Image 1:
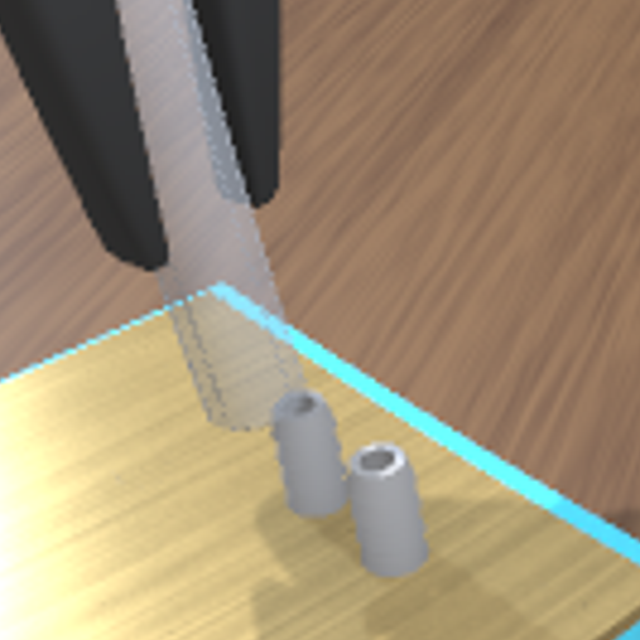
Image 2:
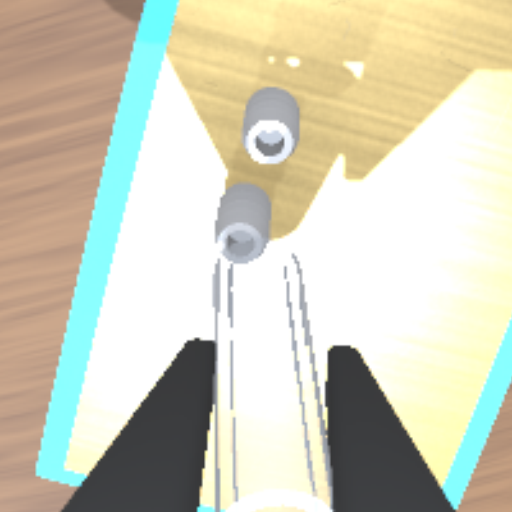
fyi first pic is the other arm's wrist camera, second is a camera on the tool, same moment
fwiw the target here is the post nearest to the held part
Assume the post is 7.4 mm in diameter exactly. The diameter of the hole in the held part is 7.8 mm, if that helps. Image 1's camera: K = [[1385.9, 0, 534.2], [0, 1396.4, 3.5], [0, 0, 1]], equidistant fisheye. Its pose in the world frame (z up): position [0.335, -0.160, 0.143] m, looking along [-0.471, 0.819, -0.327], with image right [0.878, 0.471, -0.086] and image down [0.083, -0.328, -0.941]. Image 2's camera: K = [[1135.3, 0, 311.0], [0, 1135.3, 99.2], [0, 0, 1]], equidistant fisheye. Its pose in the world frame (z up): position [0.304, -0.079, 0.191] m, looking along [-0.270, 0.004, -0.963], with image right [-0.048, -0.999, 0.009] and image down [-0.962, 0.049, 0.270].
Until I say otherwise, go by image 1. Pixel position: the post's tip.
[298, 405]

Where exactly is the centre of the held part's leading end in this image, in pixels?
[256, 400]

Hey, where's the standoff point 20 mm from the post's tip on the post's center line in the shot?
[267, 244]

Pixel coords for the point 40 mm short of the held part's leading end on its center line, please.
[148, 65]

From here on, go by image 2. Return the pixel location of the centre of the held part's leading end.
[257, 275]

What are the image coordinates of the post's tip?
[240, 243]

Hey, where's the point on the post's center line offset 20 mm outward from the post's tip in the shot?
[231, 313]

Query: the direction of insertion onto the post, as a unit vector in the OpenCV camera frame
[-0.01, -0.27, 0.96]

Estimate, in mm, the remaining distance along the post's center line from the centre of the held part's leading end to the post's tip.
0.7 mm

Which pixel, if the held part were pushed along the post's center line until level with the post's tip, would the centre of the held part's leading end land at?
[257, 273]

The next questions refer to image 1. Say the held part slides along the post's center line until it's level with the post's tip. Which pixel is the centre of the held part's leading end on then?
[257, 405]

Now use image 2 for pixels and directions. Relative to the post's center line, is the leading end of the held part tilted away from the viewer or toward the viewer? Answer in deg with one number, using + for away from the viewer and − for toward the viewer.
-3.5

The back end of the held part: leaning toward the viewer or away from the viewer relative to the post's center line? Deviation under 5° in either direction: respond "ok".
ok

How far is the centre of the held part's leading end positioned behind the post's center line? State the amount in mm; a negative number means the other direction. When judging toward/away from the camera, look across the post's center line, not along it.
3.9

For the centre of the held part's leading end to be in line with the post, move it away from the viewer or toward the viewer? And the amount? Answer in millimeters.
Toward, 3.9 mm
